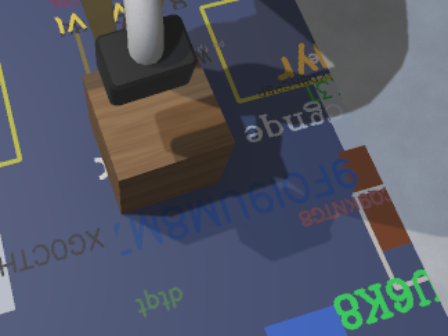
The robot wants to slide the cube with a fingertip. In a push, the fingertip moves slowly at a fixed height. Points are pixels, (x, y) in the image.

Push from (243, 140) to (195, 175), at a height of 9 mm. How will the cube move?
It slides, and turns clockwise by about 30° (seen from above).
